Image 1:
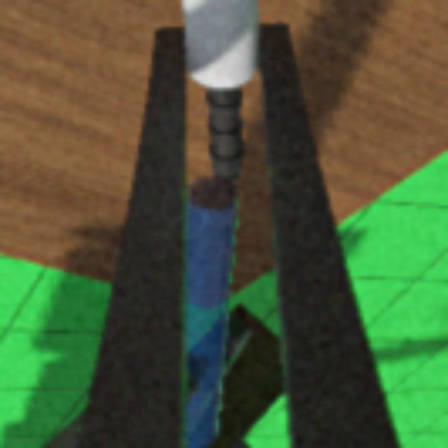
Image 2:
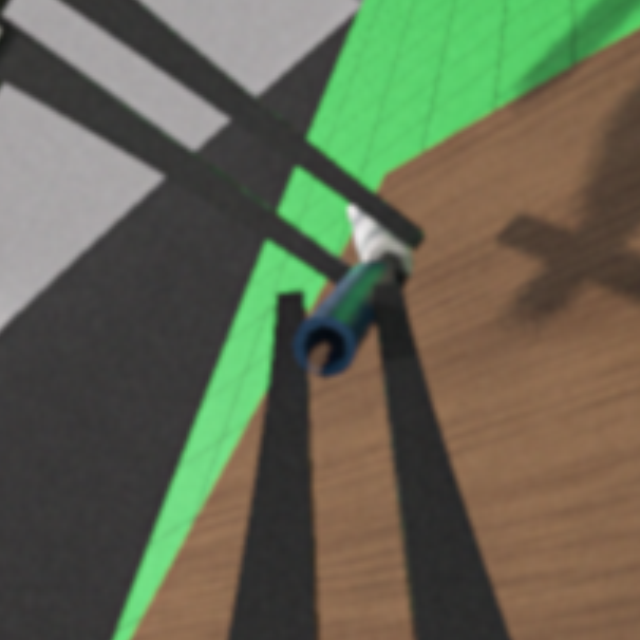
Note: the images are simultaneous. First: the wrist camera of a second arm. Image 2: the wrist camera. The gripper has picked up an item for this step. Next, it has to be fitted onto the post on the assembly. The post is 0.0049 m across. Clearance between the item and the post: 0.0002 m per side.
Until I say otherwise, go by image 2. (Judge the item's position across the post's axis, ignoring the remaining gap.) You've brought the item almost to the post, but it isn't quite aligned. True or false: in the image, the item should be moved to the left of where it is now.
False
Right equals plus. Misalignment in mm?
-3.6 mm
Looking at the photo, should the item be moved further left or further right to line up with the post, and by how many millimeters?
Further right, 3.6 mm
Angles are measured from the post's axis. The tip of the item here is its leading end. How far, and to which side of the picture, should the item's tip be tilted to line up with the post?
9° to the left
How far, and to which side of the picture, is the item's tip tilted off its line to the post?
9° to the right
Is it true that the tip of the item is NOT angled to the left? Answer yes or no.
yes
